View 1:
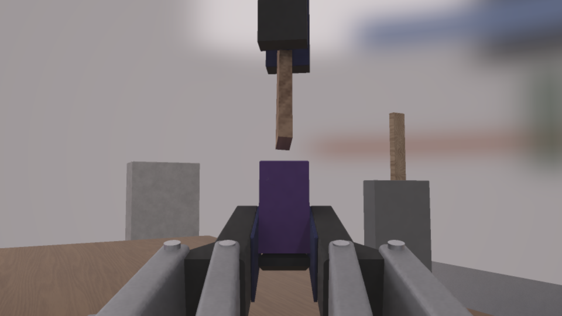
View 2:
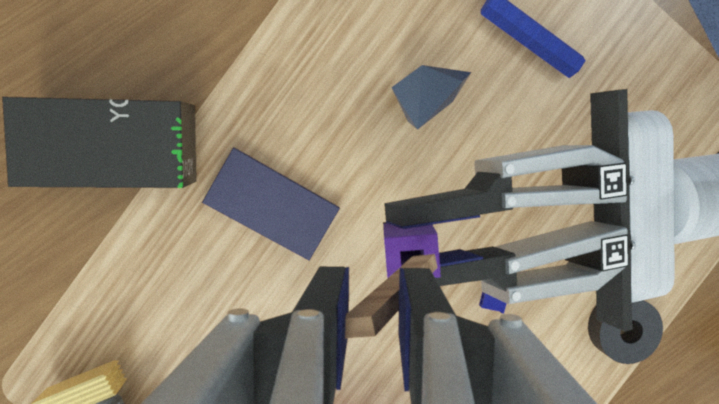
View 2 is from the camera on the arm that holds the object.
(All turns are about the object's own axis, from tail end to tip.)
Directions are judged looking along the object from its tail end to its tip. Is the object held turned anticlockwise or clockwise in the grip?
anticlockwise
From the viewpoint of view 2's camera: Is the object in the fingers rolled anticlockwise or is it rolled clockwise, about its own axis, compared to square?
anticlockwise
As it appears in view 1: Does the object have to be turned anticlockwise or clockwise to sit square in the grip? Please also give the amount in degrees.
anticlockwise, 13°
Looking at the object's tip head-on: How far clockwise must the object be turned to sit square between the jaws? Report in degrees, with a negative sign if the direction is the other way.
-13
